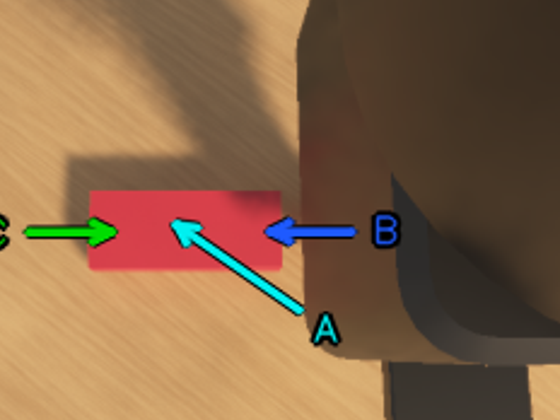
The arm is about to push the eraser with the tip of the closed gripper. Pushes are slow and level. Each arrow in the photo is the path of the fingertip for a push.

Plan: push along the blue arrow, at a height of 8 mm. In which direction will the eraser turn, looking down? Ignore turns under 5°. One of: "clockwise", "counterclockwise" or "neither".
neither
